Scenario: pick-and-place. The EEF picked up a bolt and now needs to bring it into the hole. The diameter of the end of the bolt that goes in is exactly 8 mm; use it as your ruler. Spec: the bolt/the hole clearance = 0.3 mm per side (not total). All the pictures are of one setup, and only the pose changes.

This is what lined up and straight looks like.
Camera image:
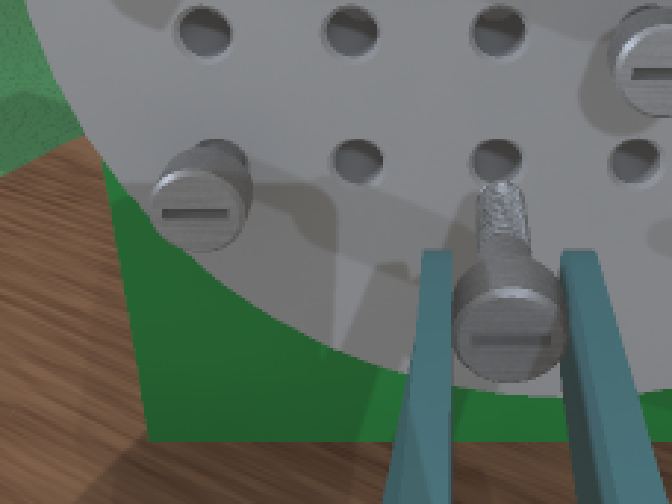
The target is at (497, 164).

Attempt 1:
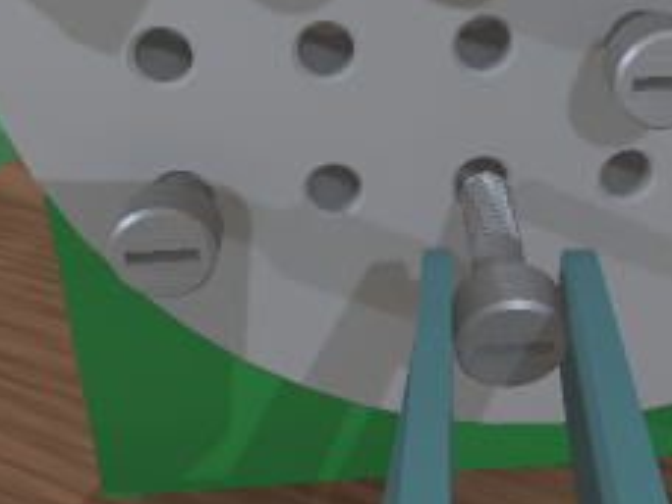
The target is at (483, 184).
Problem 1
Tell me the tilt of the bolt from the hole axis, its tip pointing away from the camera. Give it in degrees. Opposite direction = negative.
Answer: -5

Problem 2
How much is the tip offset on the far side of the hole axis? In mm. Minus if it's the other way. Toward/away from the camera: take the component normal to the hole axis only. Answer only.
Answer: -0.2

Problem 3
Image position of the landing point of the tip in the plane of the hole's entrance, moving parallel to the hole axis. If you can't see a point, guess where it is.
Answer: (483, 183)

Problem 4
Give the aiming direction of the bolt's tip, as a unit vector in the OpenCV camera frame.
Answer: [-0.08, -0.48, 0.87]

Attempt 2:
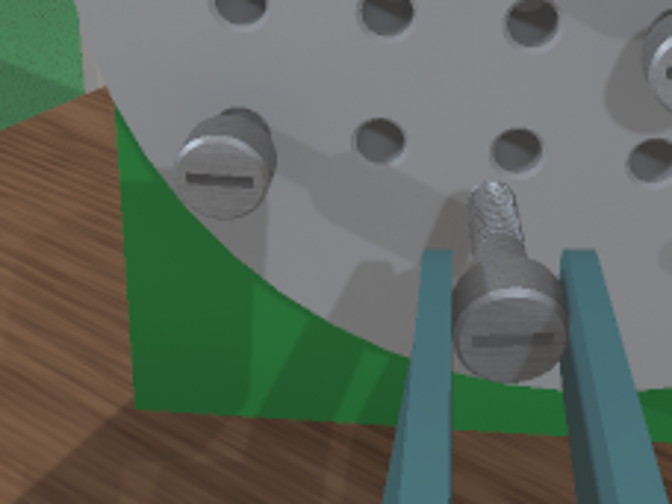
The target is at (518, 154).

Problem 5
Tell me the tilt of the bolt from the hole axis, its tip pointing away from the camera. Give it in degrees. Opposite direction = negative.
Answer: 0

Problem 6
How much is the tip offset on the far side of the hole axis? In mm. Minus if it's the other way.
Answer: 0.4

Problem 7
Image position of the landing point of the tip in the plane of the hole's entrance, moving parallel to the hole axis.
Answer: (488, 158)

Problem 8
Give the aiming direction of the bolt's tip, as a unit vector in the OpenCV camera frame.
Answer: [-0.05, -0.40, 0.92]

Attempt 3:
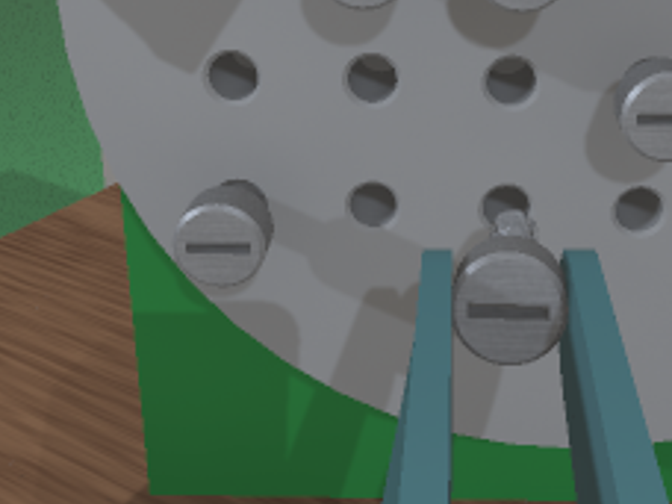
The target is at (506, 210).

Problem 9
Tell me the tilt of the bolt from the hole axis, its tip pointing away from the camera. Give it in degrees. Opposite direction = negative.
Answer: 11

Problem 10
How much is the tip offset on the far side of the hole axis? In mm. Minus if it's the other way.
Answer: -3.8

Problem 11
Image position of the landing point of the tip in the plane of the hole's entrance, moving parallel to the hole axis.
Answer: (508, 190)

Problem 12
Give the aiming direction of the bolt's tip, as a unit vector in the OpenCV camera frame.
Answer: [0.08, -0.12, 0.99]

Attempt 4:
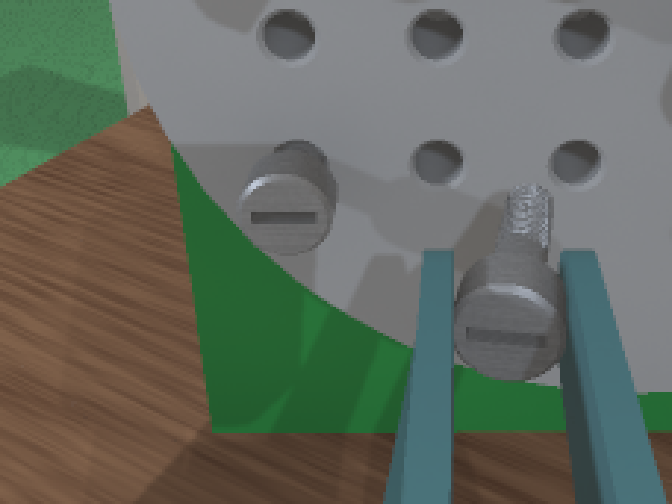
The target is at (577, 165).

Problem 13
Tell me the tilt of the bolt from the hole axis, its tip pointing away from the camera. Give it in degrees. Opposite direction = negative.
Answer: 4

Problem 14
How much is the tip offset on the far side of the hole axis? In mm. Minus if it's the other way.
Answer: -1.9

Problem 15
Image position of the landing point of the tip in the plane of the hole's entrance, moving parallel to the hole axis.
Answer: (525, 164)

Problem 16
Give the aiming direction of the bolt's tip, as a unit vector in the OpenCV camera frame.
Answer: [0.16, -0.37, 0.92]

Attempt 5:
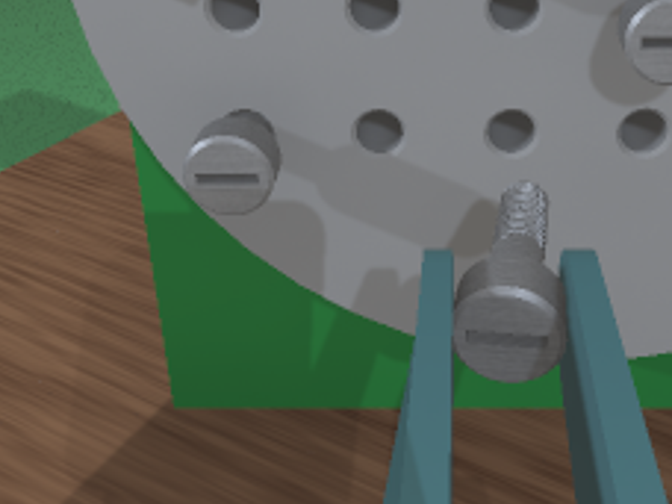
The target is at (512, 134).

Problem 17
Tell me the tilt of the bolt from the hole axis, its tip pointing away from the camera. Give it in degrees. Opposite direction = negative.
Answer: 1

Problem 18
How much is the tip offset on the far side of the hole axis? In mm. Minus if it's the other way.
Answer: 1.2

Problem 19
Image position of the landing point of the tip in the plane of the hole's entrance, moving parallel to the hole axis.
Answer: (517, 139)

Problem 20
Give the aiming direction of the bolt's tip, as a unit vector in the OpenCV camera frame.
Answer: [0.13, -0.39, 0.91]

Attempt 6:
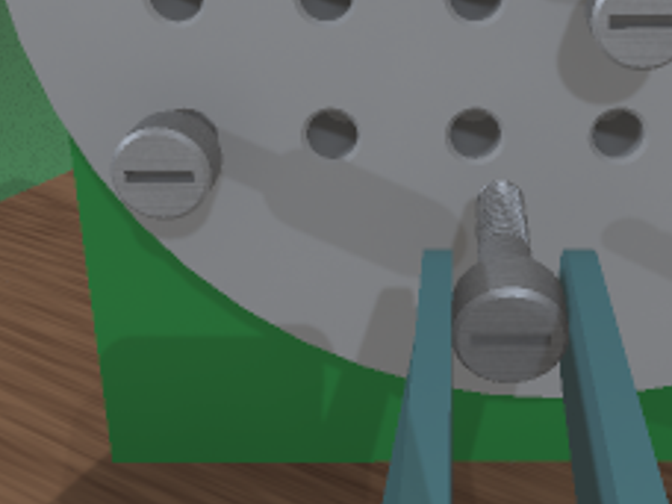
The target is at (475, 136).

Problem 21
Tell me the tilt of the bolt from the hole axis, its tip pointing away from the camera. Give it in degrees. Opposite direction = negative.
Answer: -6

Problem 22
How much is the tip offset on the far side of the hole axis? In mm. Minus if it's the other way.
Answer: 7.9

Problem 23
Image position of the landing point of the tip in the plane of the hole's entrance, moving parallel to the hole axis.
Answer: (498, 179)

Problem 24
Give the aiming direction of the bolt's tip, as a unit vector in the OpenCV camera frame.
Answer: [0.00, -0.39, 0.92]

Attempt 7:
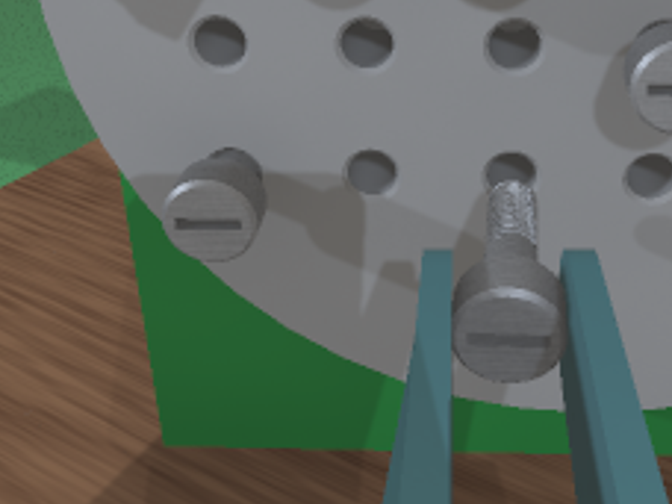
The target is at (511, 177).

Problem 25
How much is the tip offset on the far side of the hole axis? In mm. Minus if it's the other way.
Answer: -1.6

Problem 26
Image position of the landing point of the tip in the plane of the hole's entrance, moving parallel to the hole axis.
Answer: (511, 169)

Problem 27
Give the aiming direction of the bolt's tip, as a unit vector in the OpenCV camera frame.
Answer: [0.07, -0.40, 0.92]
